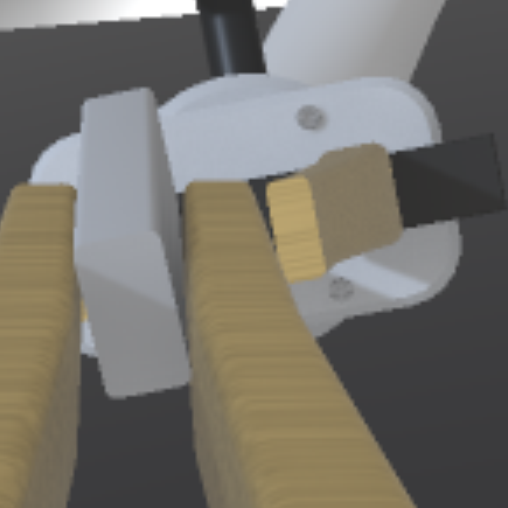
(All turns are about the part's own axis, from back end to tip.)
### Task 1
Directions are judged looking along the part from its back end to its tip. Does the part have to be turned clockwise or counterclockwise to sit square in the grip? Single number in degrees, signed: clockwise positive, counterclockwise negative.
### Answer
+11.2
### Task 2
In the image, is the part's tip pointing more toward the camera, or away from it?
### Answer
Away
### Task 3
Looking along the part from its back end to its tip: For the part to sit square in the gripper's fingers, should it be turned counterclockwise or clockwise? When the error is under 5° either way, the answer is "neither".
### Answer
Clockwise
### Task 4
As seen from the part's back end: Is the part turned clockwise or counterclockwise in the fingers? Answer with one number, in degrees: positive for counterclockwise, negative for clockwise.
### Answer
+11.2
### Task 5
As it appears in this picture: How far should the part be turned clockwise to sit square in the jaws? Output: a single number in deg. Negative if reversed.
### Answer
+11.2
